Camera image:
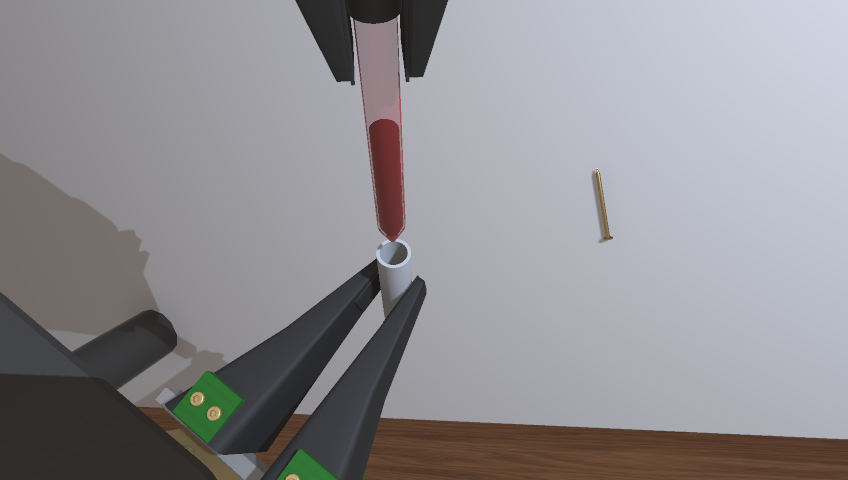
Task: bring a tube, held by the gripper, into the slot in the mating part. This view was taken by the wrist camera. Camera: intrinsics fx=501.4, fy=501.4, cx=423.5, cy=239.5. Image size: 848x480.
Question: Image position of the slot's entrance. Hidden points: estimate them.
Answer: (393, 253)
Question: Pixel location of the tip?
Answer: (392, 239)
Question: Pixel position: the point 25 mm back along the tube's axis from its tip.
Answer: (389, 192)
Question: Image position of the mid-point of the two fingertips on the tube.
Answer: (378, 61)
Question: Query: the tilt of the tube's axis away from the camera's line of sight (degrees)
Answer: 35
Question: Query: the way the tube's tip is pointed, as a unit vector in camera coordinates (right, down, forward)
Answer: [-0.01, 0.57, 0.82]
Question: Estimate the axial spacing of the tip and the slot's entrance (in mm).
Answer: 9
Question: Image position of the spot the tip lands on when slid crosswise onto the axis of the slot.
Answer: (392, 239)
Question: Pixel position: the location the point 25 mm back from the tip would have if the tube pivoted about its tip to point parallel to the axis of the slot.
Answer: (389, 192)
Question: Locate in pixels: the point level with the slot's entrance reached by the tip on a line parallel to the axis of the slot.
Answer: (393, 253)
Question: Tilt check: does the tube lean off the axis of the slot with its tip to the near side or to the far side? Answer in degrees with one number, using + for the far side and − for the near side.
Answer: 0
